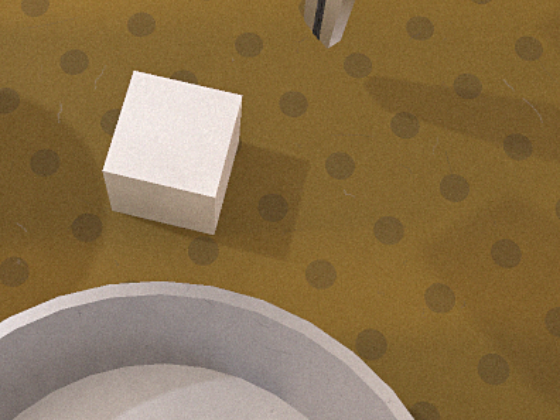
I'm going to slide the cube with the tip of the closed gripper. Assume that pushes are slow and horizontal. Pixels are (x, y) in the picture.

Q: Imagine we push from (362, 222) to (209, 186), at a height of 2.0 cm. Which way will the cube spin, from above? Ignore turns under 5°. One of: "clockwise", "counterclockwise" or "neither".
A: clockwise
